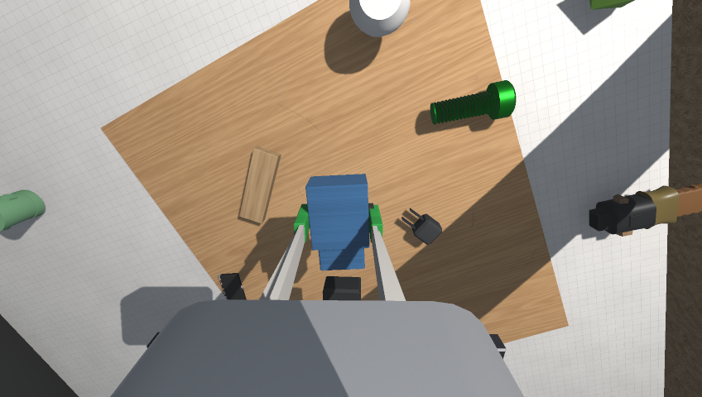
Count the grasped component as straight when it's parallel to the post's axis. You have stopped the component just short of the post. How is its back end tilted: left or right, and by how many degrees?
Left, 2°
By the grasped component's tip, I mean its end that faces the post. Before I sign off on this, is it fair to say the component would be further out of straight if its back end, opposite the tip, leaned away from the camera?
Yes
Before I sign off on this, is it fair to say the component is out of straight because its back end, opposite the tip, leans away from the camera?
Yes
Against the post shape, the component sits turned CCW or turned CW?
CCW
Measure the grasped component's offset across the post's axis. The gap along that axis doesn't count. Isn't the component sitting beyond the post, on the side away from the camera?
Yes
